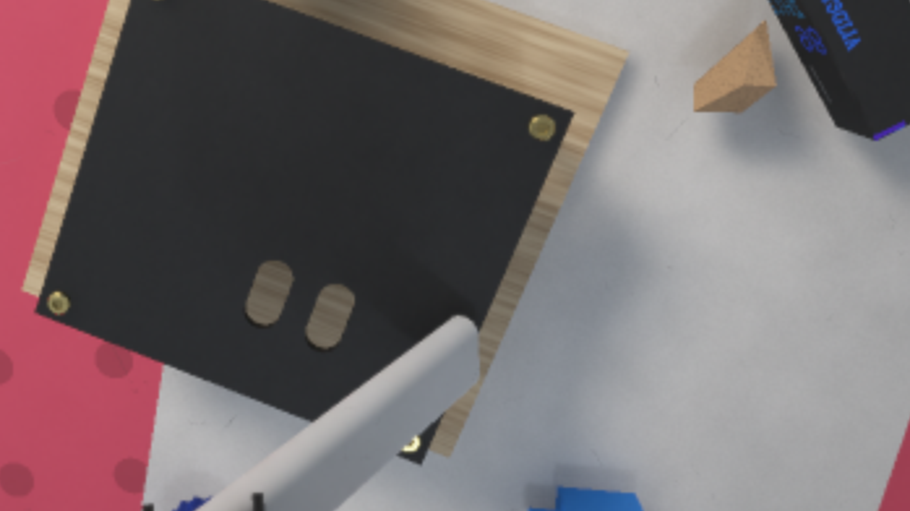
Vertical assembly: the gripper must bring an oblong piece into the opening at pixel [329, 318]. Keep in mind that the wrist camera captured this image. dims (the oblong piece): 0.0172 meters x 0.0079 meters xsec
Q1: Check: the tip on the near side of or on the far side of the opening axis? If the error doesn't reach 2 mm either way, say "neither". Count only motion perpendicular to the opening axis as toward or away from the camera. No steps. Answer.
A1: Far side
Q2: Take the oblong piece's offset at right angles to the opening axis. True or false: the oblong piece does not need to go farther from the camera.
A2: True
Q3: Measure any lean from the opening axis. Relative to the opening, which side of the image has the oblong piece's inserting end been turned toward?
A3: Right
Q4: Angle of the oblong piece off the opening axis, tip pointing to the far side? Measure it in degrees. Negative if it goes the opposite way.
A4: -3
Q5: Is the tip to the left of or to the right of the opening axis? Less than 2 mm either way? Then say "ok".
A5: Right
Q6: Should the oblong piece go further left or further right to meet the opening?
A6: left
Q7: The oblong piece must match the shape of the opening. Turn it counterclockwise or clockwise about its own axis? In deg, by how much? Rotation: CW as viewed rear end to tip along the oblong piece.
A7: 22° clockwise
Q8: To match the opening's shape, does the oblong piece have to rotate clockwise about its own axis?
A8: Yes
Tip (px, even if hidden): (465, 349)
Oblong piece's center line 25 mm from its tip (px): (407, 396)
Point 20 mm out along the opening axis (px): (323, 356)
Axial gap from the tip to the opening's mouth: 2.3 mm
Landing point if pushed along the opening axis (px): (464, 344)
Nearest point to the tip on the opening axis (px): (329, 322)
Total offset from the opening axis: 32.2 mm
